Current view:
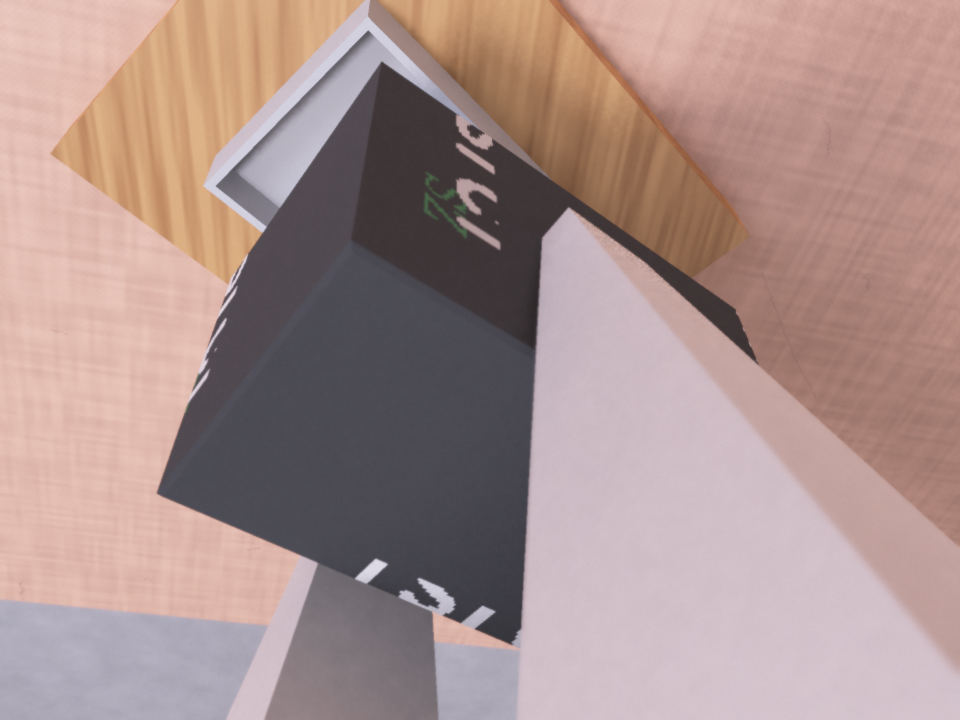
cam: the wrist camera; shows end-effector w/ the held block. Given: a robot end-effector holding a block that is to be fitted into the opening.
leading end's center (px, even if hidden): [488, 291]
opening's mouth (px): [419, 228]
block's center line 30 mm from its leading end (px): [496, 449]
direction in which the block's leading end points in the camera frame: [-0.02, -0.63, 0.78]
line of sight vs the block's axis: 35°
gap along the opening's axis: 36.7 mm
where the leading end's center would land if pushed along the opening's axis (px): [474, 169]
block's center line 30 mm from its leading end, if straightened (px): [506, 445]
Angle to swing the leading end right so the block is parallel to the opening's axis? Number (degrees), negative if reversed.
-2
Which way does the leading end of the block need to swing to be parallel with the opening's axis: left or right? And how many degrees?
left, 2°
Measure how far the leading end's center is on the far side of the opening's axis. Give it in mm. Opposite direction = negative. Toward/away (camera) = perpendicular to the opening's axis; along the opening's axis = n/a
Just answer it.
-10.7
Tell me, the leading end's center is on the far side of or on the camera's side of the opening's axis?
camera's side
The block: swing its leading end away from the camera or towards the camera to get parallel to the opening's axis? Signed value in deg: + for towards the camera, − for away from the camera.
-1
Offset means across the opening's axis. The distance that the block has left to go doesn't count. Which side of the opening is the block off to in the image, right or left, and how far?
Right, 9.9 mm
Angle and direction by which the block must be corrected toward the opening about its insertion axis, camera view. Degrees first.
10° clockwise
